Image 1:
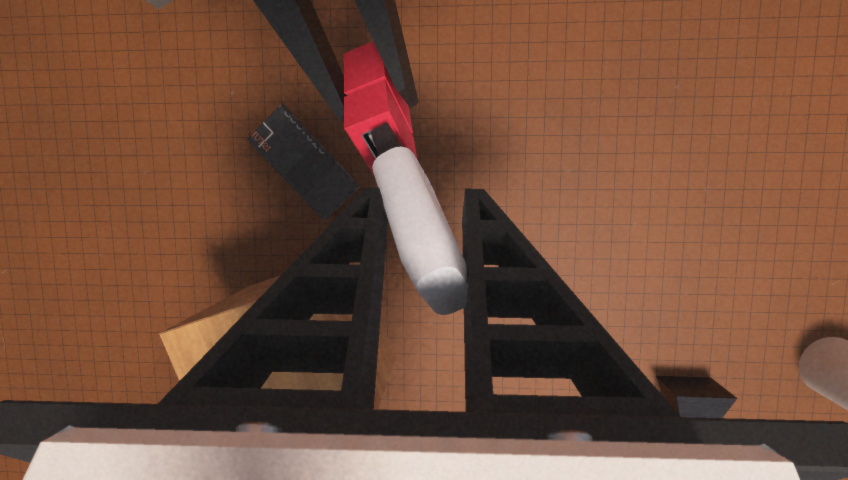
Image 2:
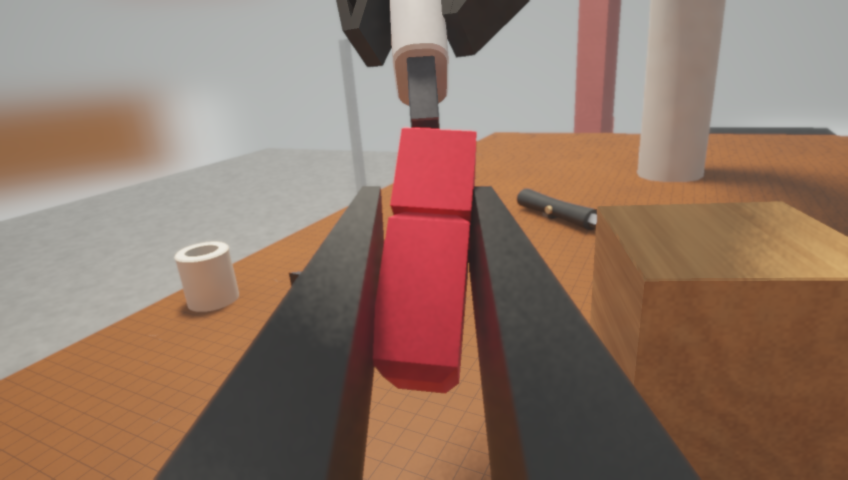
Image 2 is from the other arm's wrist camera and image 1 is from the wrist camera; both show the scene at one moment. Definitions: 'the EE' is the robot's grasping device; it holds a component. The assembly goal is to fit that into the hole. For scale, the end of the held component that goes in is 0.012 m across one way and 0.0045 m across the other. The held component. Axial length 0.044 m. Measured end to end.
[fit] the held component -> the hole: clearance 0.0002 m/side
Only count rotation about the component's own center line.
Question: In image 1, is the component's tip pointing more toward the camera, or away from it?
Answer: away
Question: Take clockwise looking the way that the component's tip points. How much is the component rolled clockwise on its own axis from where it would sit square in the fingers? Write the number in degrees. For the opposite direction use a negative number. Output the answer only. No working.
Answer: -23.7
